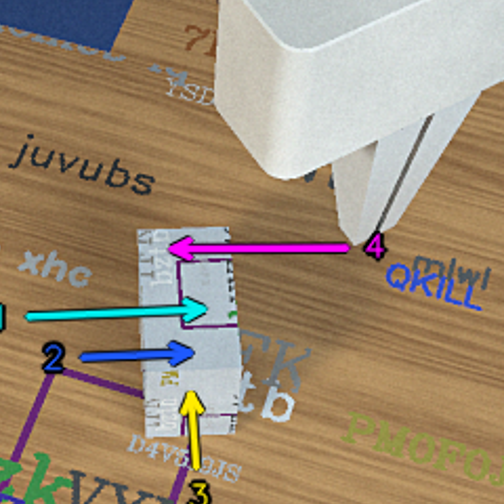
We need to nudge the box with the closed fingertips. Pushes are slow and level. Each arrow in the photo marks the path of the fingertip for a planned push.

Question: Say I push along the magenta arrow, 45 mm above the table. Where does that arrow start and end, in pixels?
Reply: From [345, 247] to [172, 248]

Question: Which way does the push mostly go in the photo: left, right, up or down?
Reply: left

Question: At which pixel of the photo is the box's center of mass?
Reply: [186, 333]

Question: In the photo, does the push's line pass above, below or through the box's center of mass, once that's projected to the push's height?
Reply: Above it

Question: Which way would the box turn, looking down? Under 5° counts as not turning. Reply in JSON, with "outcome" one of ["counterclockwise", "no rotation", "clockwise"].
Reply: {"outcome": "counterclockwise"}
